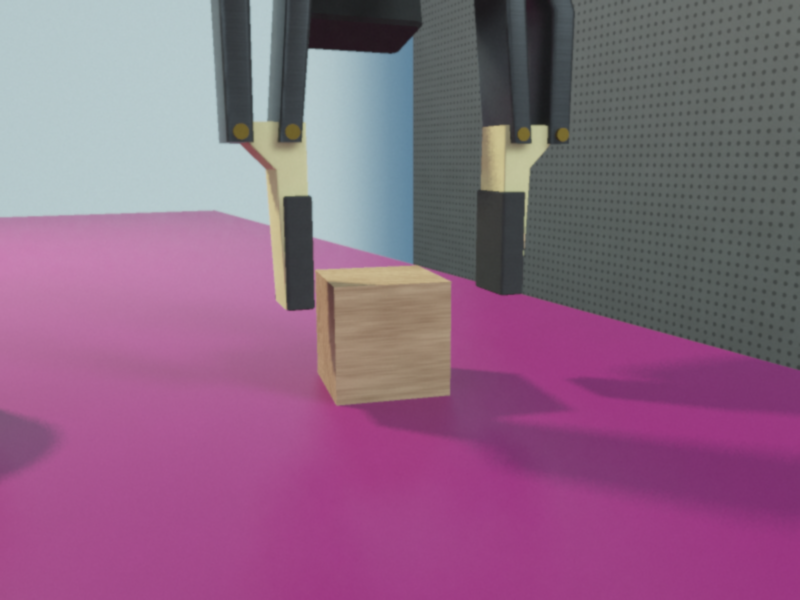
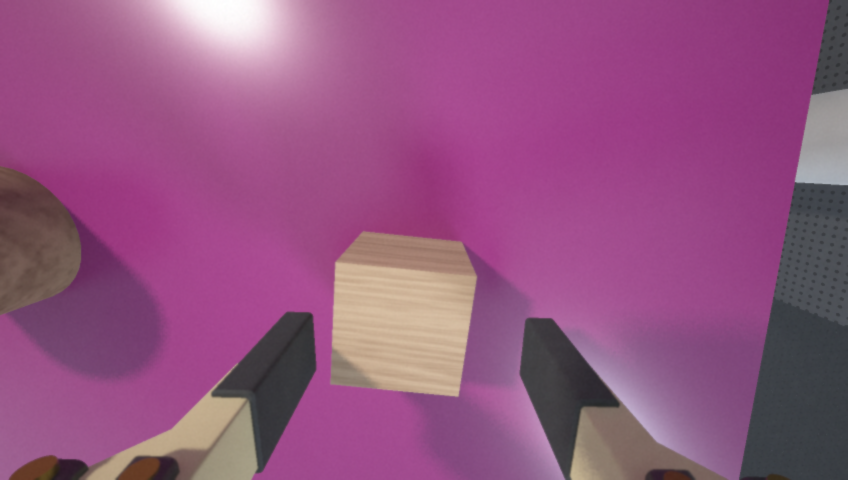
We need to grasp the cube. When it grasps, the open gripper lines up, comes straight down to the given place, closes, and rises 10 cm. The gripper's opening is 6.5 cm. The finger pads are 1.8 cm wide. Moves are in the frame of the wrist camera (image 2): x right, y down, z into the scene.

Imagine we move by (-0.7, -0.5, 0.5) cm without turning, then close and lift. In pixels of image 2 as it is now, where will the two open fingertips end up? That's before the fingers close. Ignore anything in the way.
(299, 321) and (496, 326)

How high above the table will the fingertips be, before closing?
2.7 cm

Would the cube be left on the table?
No.

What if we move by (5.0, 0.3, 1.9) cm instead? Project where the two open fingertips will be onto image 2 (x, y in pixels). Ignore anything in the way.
(465, 334) and (638, 338)
